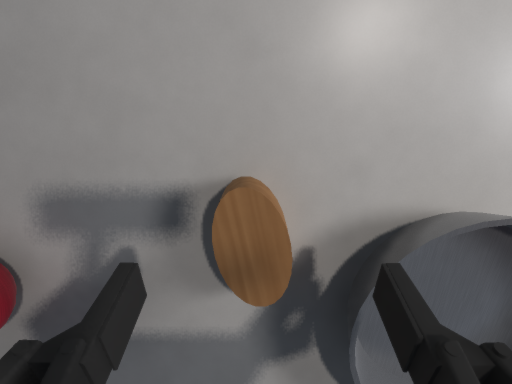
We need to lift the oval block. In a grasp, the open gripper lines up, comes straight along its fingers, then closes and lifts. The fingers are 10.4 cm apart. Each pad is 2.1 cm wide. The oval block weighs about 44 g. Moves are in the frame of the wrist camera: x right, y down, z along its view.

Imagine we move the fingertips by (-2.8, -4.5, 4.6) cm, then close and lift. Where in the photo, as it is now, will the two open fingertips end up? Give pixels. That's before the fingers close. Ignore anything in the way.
(125, 182) and (298, 182)

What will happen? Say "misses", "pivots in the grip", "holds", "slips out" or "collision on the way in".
slips out
